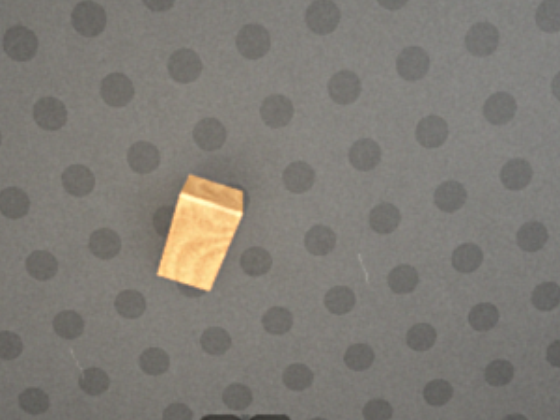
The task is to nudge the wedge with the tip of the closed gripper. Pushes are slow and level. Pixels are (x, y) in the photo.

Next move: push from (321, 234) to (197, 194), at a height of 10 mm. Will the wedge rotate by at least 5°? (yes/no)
yes

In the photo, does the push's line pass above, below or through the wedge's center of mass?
Above it

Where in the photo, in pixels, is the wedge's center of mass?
(202, 226)
